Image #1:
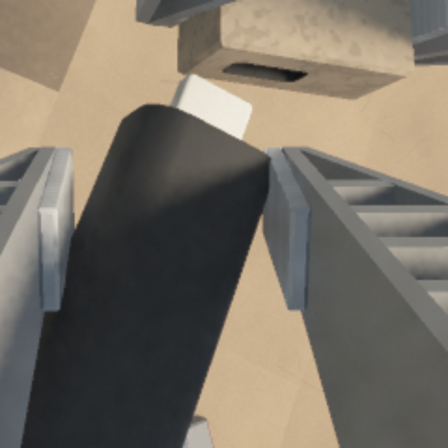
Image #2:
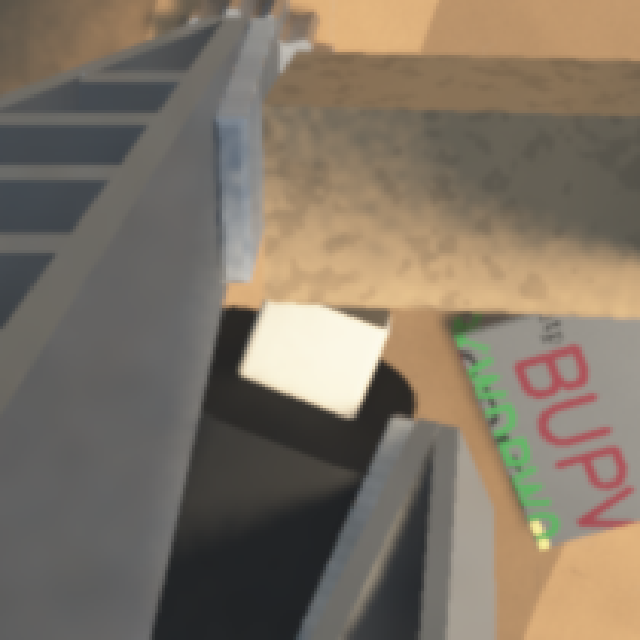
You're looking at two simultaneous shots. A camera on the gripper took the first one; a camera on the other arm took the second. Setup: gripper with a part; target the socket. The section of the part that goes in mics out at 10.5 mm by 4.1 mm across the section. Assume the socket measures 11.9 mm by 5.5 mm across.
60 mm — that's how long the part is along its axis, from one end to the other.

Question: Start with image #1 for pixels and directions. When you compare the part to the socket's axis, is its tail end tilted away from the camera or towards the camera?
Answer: Towards

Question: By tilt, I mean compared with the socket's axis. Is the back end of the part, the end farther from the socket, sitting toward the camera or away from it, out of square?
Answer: Toward the camera

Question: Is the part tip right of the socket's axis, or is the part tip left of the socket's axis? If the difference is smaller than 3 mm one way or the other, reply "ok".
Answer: Left

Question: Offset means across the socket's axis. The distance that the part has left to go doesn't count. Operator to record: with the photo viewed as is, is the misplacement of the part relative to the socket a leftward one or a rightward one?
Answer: Leftward

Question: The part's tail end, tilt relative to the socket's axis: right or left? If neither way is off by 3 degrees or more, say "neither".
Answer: Left

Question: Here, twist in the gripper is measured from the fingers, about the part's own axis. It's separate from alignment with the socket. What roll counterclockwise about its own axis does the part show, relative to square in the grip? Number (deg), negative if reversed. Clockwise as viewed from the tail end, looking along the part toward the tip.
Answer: -22

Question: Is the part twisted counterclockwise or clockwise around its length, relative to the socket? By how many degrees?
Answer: 0 degrees

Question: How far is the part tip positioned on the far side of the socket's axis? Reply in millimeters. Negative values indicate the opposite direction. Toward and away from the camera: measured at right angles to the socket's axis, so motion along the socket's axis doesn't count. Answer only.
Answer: -1.7
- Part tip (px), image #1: (216, 92)
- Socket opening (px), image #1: (265, 72)
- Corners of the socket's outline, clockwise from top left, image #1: (218, 72), (235, 61), (312, 73), (292, 83)
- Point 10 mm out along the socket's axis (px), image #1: (265, 141)
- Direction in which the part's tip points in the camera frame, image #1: [0.36, -0.85, 0.38]
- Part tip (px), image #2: (332, 298)
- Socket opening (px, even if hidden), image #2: (413, 269)
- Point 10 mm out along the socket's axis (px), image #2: (413, 384)
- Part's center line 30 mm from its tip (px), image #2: (216, 594)
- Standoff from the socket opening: 3.5 mm
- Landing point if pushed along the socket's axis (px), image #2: (332, 258)
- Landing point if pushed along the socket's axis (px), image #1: (216, 69)

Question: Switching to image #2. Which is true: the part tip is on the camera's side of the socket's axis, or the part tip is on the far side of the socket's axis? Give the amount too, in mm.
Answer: Far side, 2.3 mm

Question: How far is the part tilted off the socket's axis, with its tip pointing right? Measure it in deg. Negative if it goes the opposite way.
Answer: +20
